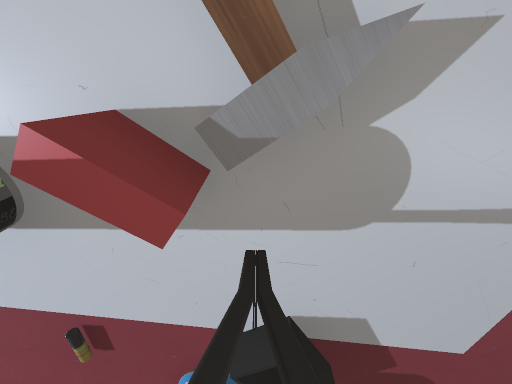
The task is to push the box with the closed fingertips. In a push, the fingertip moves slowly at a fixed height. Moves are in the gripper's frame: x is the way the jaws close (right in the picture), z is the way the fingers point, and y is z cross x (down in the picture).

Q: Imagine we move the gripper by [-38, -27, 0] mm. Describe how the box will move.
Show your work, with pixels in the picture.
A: The push goes from [255, 256] to [177, 213].
In the picture, it goes mostly left.
The center of mass is at [136, 171]. Projected to the push's height, it's at [120, 182].
The push's line passes through the center of mass.
Pushing left, through the center of mass, slides it with almost no turn.
Answer: It slides along with almost no turn.
